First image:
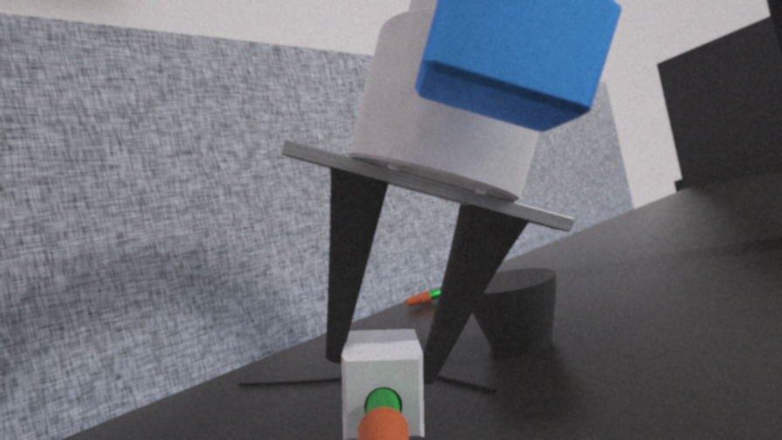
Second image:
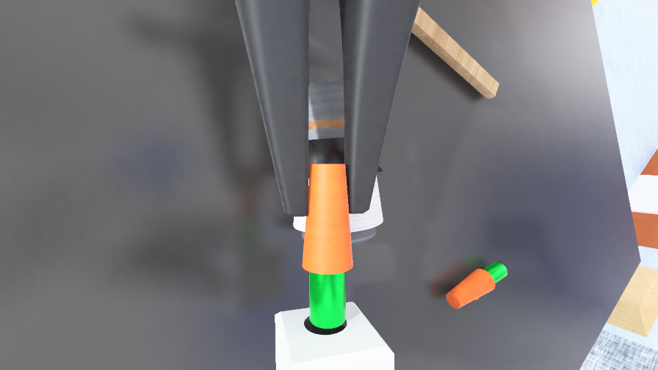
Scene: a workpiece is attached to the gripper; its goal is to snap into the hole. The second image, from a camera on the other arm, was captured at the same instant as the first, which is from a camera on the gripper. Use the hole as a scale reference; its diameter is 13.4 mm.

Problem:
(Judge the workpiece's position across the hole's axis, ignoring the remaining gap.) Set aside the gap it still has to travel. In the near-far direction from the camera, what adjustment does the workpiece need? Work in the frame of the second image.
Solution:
Move it farther from the camera.

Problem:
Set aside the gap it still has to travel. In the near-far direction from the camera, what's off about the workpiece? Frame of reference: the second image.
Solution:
It's too near the camera.

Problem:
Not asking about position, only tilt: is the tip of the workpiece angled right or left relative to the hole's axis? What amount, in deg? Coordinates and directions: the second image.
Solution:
0°

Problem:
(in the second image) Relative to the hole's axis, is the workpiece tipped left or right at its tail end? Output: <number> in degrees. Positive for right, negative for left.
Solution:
0
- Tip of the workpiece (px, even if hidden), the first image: [382, 404]
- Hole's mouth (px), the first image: [383, 406]
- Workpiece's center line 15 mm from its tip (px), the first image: [383, 426]
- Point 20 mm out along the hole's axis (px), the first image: [384, 437]
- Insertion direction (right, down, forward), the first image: [-0.04, 0.01, 1.00]
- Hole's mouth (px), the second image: [325, 322]
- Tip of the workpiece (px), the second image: [327, 319]
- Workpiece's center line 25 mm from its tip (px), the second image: [327, 244]
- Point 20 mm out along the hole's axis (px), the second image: [325, 264]
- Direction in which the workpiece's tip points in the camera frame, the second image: [0.00, 1.00, 0.09]
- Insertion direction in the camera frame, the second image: [0.00, 1.00, 0.09]
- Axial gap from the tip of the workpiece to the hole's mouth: 2 mm
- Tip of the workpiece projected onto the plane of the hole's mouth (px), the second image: [327, 325]
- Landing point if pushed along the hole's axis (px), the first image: [382, 401]
